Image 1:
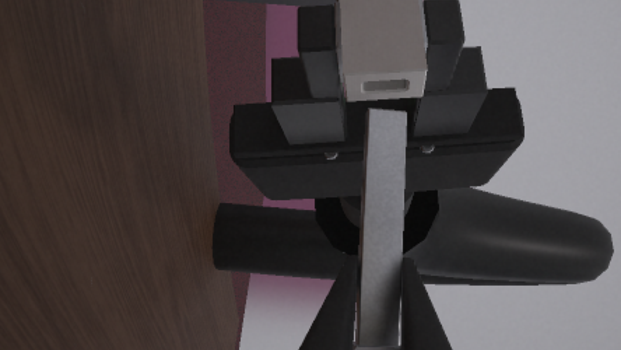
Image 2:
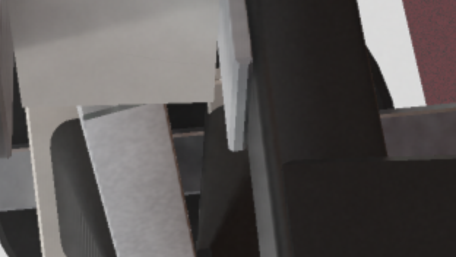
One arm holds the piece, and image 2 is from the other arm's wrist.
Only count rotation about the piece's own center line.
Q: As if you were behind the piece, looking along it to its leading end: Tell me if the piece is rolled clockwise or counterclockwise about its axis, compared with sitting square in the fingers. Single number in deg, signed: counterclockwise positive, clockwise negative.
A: -11.8

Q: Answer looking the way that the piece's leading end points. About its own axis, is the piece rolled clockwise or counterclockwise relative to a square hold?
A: Clockwise

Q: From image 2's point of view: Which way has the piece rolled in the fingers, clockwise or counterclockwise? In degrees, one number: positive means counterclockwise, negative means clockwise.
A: +11.8
